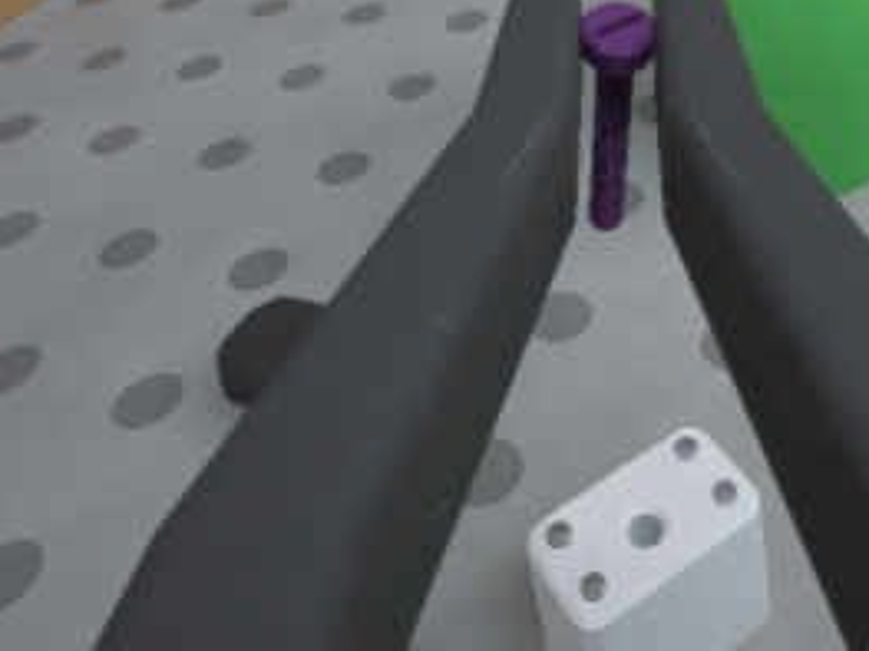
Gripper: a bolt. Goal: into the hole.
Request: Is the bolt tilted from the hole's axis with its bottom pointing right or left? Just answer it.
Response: Left
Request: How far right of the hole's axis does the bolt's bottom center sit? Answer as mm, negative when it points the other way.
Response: +1.0
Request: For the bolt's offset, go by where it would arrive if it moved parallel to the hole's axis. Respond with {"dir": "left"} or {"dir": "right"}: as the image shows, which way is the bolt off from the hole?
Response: {"dir": "right"}
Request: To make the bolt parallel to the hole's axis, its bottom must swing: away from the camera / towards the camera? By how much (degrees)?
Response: Towards, 13.6 deg
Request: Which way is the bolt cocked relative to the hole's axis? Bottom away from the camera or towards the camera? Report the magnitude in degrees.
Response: Away, 13.6 deg
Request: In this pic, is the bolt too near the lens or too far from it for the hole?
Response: Too near
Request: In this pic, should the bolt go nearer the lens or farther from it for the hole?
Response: Farther
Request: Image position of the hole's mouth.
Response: [644, 525]
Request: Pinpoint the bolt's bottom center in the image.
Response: [605, 218]
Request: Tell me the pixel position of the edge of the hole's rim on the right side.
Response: [662, 522]
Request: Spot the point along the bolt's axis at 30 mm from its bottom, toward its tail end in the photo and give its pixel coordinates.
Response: [615, 61]
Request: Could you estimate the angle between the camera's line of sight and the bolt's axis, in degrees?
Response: 38.1 deg
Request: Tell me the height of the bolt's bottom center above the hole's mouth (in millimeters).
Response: 72.5 mm
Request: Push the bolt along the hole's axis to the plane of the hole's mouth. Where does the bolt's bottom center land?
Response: [658, 576]
